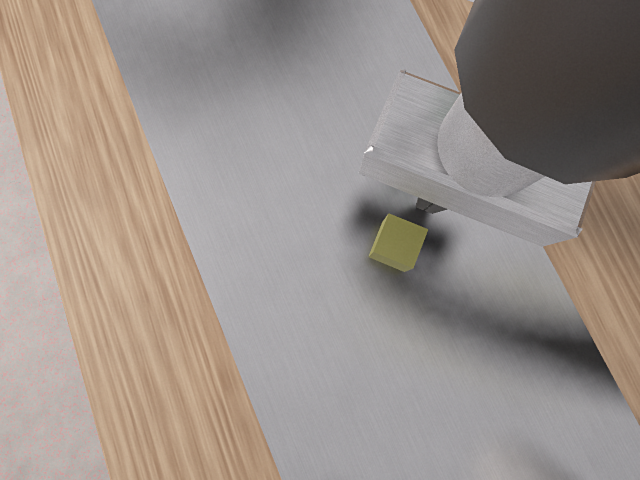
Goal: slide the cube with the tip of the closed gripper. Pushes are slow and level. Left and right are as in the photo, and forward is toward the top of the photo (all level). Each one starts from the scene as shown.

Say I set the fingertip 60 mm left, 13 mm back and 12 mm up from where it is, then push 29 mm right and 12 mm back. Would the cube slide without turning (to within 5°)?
Yes

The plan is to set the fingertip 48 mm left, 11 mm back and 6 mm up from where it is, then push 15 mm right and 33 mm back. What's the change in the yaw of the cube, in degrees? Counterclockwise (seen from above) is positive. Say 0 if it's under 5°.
40

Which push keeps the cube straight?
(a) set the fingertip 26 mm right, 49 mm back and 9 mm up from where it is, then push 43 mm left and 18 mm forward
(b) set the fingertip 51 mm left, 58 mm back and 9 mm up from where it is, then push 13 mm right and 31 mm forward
(a)

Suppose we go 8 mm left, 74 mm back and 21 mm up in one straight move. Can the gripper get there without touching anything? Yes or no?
No

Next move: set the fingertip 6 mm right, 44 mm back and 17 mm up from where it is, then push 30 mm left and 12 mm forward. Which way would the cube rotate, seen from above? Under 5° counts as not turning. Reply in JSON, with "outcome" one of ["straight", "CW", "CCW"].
{"outcome": "CW"}

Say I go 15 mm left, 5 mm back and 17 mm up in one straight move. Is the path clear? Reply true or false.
true

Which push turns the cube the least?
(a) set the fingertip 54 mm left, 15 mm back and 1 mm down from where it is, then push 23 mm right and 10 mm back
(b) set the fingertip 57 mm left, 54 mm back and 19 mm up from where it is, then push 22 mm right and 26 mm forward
(a)

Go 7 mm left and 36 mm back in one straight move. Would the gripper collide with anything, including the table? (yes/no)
yes
